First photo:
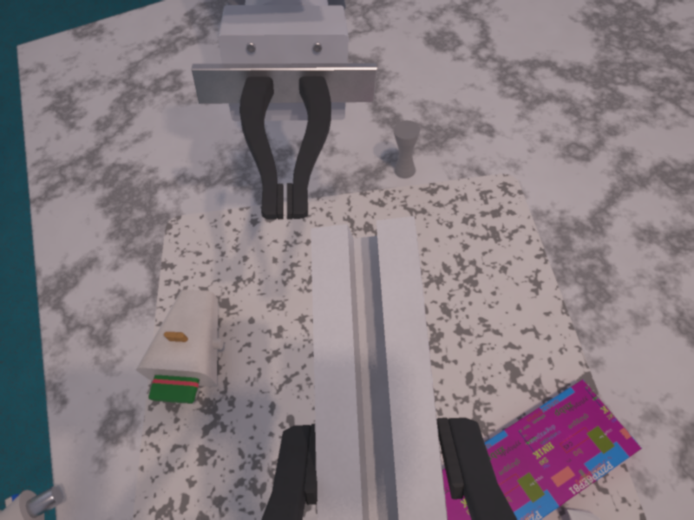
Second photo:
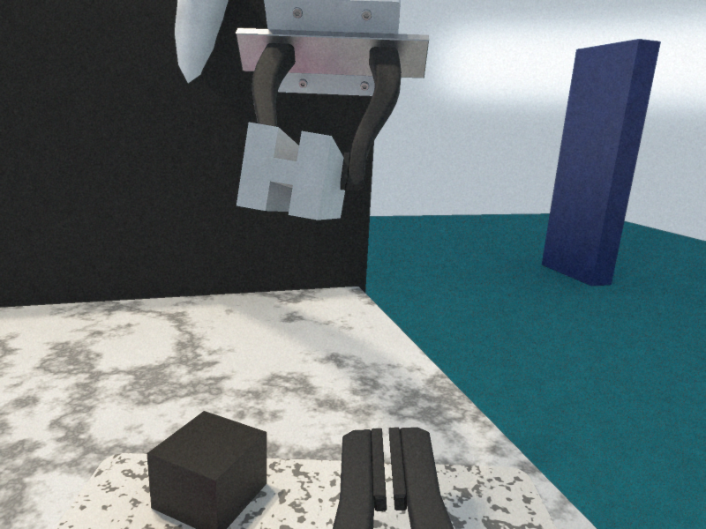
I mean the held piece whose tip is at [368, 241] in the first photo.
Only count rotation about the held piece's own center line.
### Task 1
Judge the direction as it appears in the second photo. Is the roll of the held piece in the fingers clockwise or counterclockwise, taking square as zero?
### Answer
clockwise
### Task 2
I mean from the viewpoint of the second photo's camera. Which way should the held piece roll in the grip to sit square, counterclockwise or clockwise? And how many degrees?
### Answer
7° counterclockwise
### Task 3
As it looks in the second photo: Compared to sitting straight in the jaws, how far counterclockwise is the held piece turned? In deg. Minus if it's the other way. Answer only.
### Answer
-7
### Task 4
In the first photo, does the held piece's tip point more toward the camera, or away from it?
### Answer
away
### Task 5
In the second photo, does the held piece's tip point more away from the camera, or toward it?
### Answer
toward
